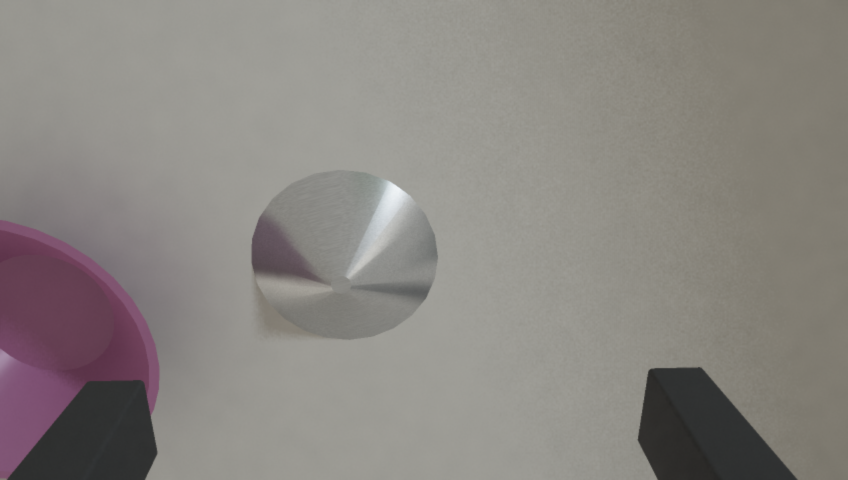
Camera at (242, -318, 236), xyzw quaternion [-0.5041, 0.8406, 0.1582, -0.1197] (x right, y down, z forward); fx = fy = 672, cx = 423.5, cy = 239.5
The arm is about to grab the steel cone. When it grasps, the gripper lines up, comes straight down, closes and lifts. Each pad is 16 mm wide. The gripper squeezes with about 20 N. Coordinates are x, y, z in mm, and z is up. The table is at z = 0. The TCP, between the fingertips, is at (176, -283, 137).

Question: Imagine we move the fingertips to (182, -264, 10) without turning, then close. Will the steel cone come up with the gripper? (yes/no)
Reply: no
